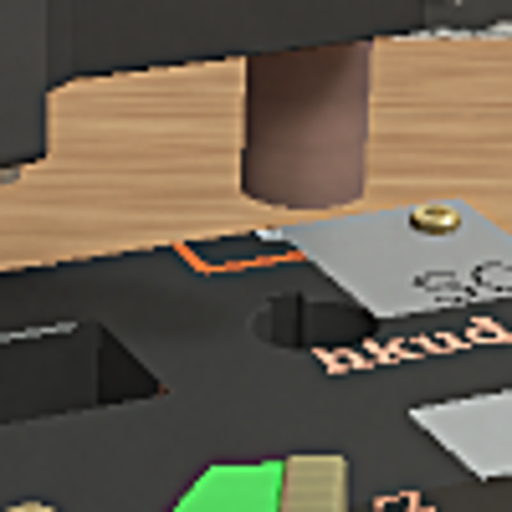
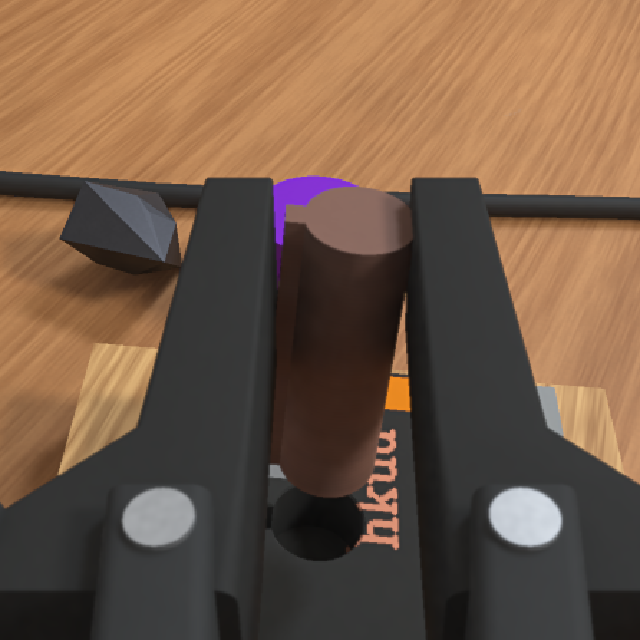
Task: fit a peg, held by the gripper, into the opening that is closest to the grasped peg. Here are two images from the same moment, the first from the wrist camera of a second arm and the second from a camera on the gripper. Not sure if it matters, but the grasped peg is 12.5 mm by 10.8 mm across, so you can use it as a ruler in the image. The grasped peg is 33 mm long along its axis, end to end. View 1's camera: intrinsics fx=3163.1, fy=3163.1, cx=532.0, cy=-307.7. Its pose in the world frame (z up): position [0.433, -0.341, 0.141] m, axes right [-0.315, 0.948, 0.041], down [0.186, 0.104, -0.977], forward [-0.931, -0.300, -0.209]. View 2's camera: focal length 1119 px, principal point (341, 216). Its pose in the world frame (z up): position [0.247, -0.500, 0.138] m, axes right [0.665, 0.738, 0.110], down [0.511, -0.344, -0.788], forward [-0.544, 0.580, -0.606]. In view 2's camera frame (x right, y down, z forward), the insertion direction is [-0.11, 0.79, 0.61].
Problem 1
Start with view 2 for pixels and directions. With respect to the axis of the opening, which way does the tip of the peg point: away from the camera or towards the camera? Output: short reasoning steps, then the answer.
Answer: Tip at (326, 459)
30 mm back along its center line: (356, 247)
If it were straight, that would be at (358, 253)
The difference has a component of 5.4 px away from the camera
At about 6.56 px/mm, that's 5.4 / 6.56 = 0.8 mm
Its back end leans asin(0.8 / 30) = 2° that way, so its tip points towards the camera
So: towards
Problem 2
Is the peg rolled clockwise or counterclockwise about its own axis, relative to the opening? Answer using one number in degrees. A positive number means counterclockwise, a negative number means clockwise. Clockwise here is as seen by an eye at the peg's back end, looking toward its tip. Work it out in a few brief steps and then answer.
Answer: Across its tip, its midline runs from (270, 455) to (381, 463)
Matched to the opening, that would run from (270, 454) to (381, 463)
So it's rolled about 1° counterclockwise
So: 1
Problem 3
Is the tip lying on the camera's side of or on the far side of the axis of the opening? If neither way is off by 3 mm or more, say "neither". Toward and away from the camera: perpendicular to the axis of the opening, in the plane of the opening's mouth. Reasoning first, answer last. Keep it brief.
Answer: View 2: tip at (326, 459), opening at (317, 519)
View 1: tip at (302, 187), opening at (314, 324)
Let g be the gap along the axis, d the offset away from view 2's camera, and s the offset to the right in view 2
s ≈ 0.0 mm
In view 2 it looks 6.7 mm out along the axis: 0.61 g + 0.79 d = 6.7
In view 1 it looks 11.6 mm out along the axis: 0.92 g + 0.14 d - 0.37 s = 11.6
Solving: g = 12.8 mm, d = -1.4 mm
So: neither
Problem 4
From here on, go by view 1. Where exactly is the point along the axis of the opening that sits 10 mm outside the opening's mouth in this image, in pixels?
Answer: (317, 216)
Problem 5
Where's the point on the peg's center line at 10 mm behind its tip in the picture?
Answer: (308, 77)
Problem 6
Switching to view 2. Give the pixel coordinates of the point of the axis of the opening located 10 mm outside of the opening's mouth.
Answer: (325, 465)
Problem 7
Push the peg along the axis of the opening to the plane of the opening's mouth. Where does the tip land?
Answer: (315, 530)
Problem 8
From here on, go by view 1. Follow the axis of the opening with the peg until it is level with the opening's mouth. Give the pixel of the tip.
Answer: (298, 326)
